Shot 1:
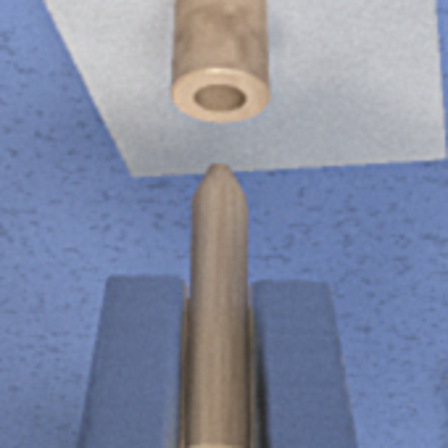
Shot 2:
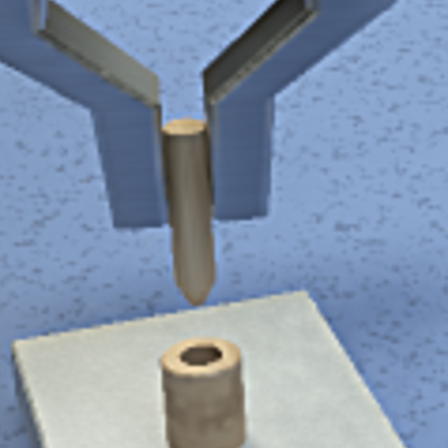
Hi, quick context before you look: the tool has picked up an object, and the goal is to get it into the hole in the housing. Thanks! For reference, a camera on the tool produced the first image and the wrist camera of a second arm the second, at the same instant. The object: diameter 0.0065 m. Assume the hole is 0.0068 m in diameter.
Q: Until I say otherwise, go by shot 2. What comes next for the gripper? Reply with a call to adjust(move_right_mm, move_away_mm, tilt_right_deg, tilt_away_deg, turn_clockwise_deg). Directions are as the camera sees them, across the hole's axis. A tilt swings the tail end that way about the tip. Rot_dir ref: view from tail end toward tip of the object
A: adjust(0.0, -0.1, 0, 0, 0)

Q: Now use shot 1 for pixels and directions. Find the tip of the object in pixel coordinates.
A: x=219, y=168

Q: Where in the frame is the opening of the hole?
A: x=219, y=98

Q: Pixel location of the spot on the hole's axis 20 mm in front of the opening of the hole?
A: x=218, y=257

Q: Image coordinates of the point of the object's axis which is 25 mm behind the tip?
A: x=217, y=399

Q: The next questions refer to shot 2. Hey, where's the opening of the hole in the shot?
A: x=201, y=355

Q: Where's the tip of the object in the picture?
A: x=197, y=302

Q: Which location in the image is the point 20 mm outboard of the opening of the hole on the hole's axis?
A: x=192, y=240

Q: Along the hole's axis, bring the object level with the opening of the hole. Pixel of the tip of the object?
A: x=201, y=355

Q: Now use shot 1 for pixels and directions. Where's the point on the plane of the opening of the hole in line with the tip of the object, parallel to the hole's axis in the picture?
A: x=219, y=98
